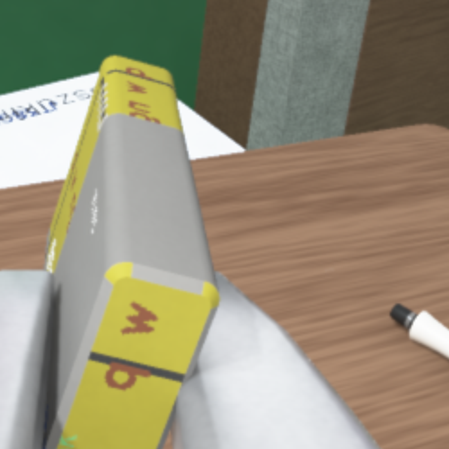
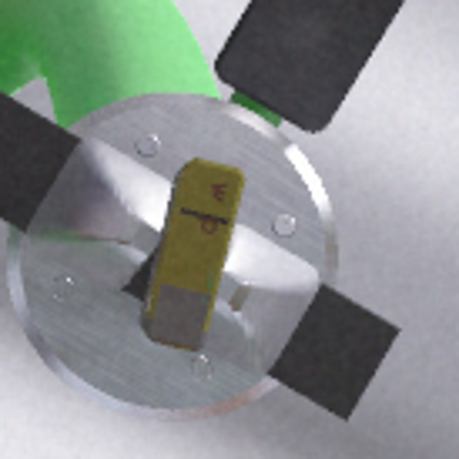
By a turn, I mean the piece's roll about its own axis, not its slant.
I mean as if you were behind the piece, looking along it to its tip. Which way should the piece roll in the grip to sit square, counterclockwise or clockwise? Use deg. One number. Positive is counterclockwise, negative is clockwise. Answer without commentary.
17
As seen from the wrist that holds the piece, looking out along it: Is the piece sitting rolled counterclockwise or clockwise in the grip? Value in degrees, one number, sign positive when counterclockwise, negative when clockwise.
-17
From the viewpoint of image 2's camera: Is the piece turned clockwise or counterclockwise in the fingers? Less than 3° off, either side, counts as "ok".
Counterclockwise
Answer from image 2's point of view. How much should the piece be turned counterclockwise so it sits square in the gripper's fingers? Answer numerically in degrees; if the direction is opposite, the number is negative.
-17
